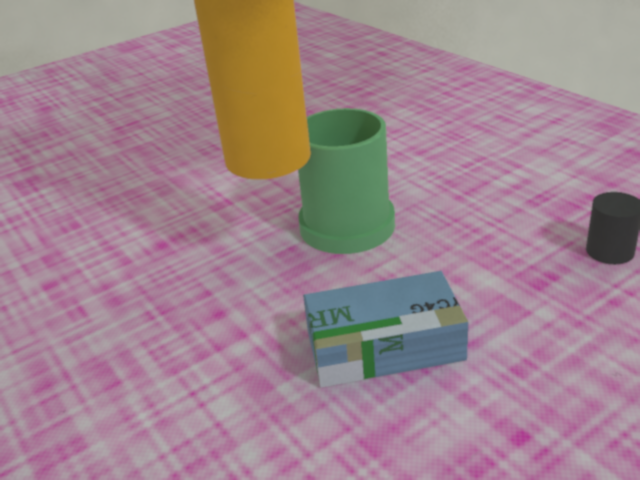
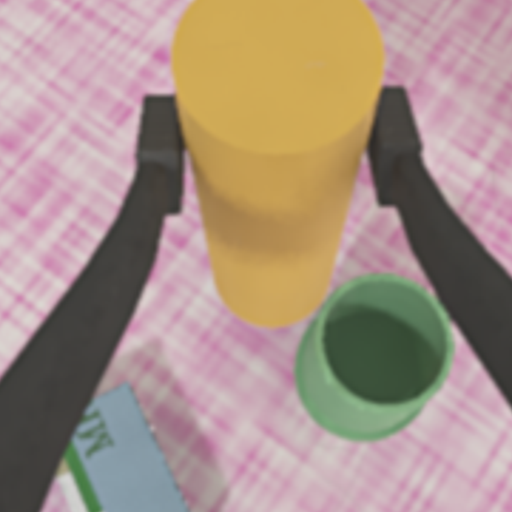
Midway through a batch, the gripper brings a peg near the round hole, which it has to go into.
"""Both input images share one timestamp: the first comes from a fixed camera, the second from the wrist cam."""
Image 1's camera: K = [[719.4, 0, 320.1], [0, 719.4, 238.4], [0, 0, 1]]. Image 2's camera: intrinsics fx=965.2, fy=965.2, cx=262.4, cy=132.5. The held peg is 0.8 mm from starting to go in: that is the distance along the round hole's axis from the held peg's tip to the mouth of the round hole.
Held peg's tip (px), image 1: [267, 156]
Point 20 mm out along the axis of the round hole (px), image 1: [335, 73]
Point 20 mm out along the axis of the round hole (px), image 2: [399, 322]
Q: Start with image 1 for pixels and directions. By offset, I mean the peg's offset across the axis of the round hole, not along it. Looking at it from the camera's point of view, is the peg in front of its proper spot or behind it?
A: front
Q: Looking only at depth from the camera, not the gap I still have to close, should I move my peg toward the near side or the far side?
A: Toward the far side.
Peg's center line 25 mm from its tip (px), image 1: [257, 87]
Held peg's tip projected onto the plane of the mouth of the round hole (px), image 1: [267, 158]
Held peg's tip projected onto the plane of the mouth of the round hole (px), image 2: [271, 269]
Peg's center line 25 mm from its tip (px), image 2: [272, 238]
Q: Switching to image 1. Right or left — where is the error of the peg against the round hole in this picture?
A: Left
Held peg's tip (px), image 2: [271, 268]
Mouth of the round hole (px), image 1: [339, 127]
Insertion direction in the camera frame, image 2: [-0.04, 0.40, 0.92]
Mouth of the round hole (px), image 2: [384, 340]
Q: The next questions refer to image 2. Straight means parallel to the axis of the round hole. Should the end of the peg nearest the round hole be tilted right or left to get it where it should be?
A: left
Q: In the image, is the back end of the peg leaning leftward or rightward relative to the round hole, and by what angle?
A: Leftward, 2°
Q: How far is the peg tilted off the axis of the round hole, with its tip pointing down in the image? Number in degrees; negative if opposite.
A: -1
